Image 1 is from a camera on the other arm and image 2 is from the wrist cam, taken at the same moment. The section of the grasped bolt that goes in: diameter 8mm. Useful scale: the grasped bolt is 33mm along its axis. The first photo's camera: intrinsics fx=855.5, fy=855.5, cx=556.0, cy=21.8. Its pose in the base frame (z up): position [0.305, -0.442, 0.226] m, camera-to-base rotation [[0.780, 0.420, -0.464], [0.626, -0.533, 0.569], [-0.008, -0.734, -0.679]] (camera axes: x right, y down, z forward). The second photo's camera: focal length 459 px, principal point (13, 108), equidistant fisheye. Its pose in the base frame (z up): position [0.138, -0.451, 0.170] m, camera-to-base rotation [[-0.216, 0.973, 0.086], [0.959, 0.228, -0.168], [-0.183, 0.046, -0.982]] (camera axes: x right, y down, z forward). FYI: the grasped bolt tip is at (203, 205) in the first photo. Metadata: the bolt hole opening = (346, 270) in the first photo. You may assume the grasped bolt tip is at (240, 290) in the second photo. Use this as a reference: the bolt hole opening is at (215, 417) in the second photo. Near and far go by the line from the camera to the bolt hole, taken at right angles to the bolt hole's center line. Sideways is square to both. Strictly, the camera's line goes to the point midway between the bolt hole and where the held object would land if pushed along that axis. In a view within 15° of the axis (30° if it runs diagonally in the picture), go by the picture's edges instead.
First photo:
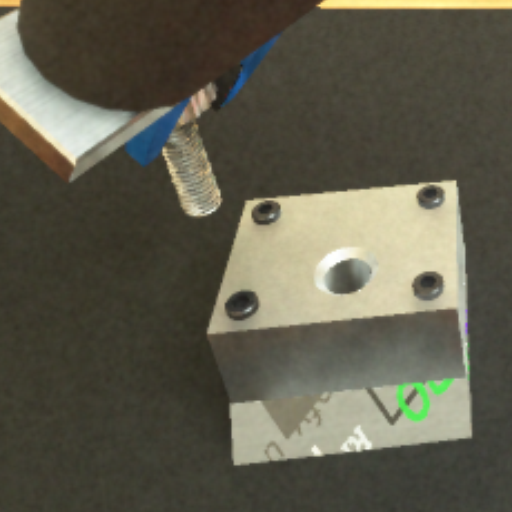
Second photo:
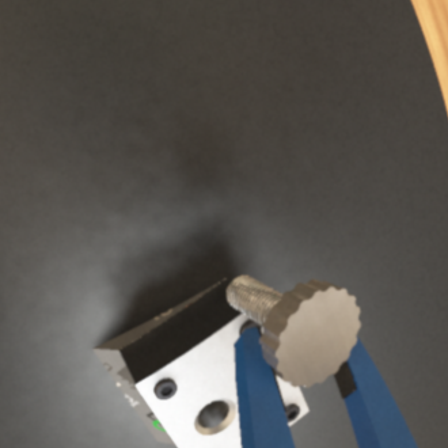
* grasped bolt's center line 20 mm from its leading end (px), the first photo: (177, 131)
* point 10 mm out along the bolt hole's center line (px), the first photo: (338, 233)
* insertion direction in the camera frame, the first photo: [0.03, 0.86, 0.51]
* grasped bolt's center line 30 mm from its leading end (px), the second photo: (311, 333)
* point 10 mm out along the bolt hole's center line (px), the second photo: (230, 437)
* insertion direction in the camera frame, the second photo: [0.00, 0.07, 1.00]
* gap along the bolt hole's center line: 3.0 mm
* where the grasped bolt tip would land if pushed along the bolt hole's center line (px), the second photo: (235, 287)
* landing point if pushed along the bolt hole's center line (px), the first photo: (206, 215)
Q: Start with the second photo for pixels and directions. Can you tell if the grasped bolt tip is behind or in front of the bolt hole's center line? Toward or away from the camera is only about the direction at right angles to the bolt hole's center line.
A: in front
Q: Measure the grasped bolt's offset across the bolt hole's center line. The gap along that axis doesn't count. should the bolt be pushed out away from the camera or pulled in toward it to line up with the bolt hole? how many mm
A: pushed out away from the camera, 27.4 mm
